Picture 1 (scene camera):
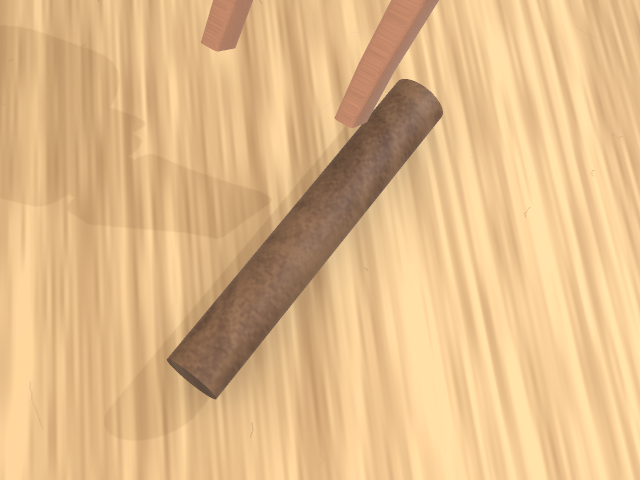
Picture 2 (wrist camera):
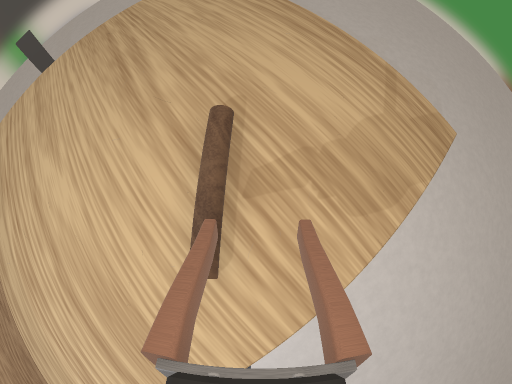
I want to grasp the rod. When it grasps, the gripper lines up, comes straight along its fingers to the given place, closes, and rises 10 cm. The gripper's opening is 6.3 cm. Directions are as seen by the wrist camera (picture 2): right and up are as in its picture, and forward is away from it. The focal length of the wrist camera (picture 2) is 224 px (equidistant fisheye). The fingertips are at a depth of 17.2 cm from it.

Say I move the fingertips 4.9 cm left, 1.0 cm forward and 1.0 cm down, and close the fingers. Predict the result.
It slips out of the fingers as they lift.

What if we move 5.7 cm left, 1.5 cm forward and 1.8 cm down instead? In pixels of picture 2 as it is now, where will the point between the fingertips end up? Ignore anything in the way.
(191, 245)

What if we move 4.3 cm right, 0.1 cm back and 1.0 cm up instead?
(312, 216)

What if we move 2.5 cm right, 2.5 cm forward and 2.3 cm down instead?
(285, 249)

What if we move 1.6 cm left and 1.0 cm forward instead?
(237, 227)

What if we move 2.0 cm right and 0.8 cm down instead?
(283, 238)

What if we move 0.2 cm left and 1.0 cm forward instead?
(254, 227)

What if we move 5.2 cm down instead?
(257, 290)
